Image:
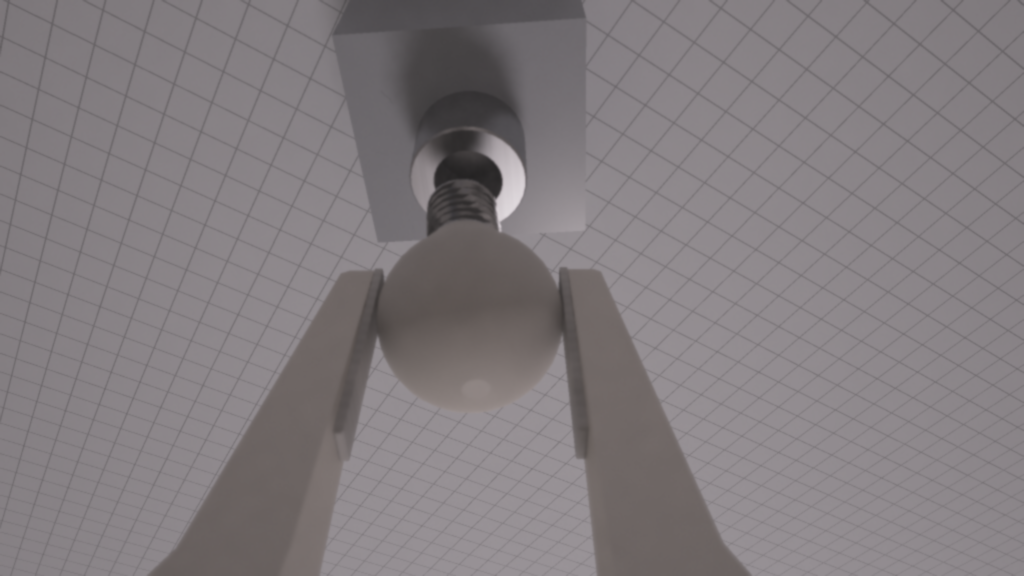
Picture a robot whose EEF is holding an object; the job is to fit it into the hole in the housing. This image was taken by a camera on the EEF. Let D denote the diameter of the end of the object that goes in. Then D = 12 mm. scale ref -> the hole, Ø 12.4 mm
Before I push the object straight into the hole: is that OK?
No. Swing the object's back end 5° left, pivoting on its leading end. Move the object 1 mm right and 1 mm farther from the camera. Then guide it straight in.
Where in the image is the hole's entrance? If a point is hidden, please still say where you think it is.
(468, 182)
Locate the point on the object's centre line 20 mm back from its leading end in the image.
(467, 285)
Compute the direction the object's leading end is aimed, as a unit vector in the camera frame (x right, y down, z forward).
[-0.10, -0.66, 0.74]
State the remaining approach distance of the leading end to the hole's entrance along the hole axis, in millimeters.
9 mm
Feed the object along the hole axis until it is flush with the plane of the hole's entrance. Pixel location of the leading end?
(464, 178)
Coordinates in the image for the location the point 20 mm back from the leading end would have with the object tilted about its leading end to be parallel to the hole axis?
(456, 281)
